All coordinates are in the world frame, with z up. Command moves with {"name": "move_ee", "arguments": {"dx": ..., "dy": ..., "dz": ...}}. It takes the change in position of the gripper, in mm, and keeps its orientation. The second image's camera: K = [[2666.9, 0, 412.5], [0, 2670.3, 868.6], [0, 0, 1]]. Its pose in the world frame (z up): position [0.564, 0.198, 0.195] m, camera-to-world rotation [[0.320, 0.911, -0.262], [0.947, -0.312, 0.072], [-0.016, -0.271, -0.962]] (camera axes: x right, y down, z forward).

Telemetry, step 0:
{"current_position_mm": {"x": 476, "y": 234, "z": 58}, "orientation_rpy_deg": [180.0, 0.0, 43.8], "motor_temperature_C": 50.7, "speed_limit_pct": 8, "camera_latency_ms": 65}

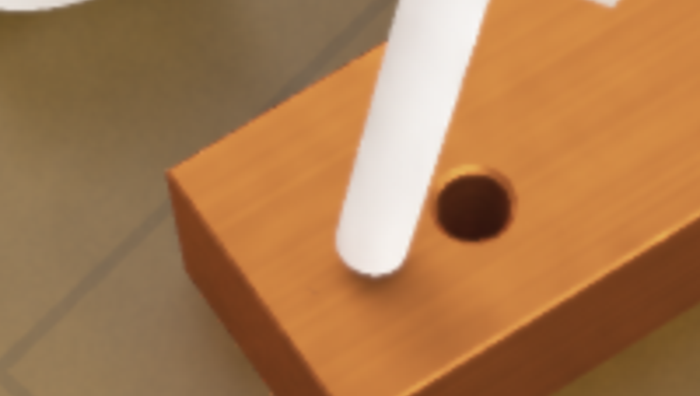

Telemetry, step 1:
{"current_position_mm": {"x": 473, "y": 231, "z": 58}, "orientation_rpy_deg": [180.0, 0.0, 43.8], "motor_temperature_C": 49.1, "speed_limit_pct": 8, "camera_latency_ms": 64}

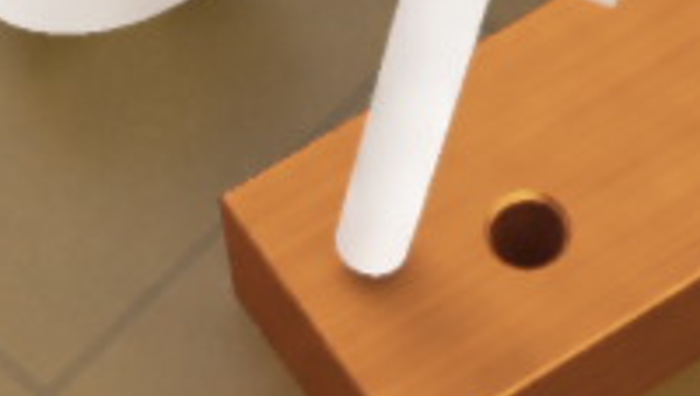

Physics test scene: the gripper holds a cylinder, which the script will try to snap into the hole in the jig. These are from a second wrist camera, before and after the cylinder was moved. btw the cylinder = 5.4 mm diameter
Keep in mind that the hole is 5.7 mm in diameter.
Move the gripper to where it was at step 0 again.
{"name": "move_ee", "arguments": {"dx": 3, "dy": 3, "dz": 0}}
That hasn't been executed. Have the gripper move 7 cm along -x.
{"name": "move_ee", "arguments": {"dx": -70, "dy": 0, "dz": 0}}
